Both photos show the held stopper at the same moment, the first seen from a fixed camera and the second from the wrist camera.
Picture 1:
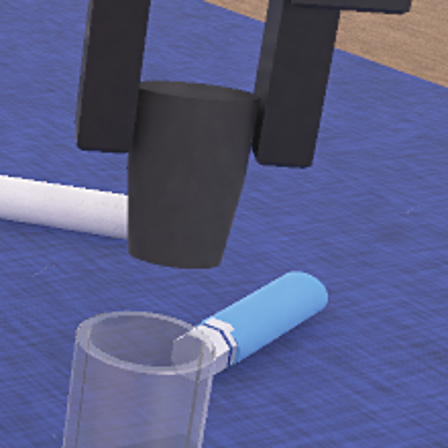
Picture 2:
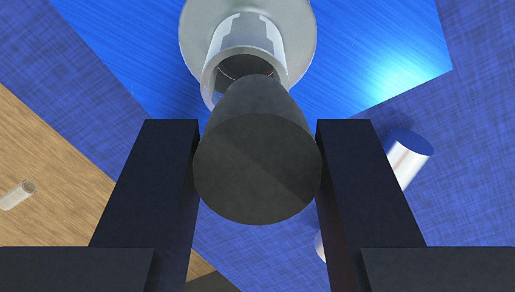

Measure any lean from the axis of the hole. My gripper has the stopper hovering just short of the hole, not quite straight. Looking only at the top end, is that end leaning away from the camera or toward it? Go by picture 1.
Away from the camera.
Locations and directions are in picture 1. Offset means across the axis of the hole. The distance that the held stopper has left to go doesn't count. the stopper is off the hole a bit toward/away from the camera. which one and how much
away, 4 mm
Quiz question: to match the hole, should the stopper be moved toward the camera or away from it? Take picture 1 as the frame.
Toward it
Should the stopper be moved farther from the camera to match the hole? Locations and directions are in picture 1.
No
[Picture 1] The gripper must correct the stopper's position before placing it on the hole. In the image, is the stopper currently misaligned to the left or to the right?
To the right
